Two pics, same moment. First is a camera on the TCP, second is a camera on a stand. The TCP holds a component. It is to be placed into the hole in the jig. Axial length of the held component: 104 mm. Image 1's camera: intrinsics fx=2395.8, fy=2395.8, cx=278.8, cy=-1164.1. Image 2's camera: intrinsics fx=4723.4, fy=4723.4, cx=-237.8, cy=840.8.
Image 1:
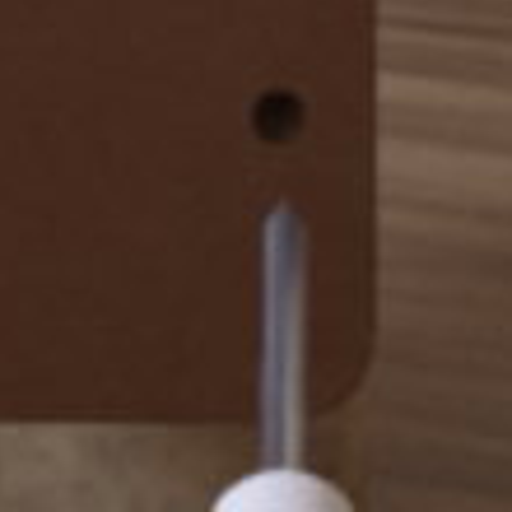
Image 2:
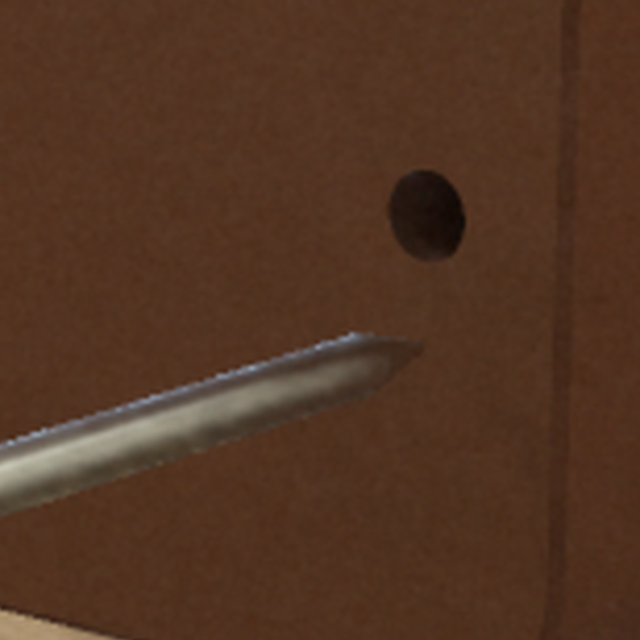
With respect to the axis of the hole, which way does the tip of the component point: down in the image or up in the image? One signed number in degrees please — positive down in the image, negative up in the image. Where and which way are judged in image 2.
0.3

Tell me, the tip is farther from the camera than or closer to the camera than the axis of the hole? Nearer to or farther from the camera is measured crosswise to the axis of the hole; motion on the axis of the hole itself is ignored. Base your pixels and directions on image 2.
farther

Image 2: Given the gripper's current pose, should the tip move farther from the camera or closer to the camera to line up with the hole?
closer
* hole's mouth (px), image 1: [278, 117]
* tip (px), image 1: [285, 199]
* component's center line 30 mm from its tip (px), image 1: [284, 438]
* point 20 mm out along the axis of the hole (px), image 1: [278, 259]
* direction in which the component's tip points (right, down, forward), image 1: [0.01, 0.02, 1.00]
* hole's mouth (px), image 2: [426, 216]
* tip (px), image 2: [420, 346]
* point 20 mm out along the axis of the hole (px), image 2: [154, 297]
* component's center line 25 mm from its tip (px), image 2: [74, 457]
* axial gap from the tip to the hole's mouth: 1.1 mm
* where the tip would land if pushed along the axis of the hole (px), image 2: [434, 341]
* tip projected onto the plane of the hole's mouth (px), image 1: [285, 191]

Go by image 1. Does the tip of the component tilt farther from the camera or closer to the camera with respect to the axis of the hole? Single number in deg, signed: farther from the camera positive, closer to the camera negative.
0.2

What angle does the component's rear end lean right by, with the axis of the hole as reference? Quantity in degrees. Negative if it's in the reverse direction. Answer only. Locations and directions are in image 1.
-0.3

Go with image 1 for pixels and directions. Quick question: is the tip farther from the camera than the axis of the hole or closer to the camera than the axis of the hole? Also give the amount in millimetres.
farther, 6.0 mm

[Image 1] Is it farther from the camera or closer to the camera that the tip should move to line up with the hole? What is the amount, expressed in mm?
closer, 6.0 mm
